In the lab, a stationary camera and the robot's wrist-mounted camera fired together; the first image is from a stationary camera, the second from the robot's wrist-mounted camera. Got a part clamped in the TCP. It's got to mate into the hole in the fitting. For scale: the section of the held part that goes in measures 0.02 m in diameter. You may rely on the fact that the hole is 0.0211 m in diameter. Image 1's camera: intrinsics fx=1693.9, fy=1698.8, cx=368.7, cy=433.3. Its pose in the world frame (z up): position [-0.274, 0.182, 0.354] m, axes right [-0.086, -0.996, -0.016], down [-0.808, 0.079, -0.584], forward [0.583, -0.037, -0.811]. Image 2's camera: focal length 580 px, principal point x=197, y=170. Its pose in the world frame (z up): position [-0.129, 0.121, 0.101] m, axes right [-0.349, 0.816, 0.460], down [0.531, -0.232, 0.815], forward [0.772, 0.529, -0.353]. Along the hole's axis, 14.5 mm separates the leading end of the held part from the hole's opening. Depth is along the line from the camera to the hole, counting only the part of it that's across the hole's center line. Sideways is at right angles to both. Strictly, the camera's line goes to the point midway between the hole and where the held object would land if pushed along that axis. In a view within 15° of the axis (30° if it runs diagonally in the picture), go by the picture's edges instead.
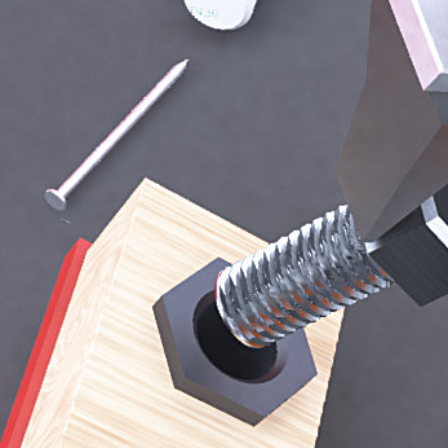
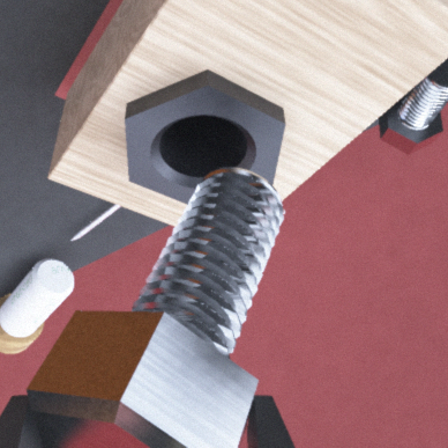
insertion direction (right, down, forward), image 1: [-0.52, 0.43, 0.74]
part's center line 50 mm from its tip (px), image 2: x=146, y=408
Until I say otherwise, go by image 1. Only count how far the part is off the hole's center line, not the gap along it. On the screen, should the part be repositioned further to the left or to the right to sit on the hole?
It should be repositioned further to the right.
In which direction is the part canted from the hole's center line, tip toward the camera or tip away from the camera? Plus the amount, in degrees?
toward, 14.9°
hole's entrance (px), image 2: x=203, y=154
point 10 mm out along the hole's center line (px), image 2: x=203, y=186
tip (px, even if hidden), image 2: x=241, y=199
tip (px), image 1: x=242, y=308
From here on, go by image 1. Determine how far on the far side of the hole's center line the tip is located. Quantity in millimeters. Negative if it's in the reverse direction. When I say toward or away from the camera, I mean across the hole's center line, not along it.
-7
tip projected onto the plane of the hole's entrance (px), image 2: x=238, y=152
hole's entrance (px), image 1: x=241, y=335
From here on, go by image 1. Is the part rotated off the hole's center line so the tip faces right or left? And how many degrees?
left, 15.7°
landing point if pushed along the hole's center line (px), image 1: x=212, y=339
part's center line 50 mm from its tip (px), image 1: x=425, y=215
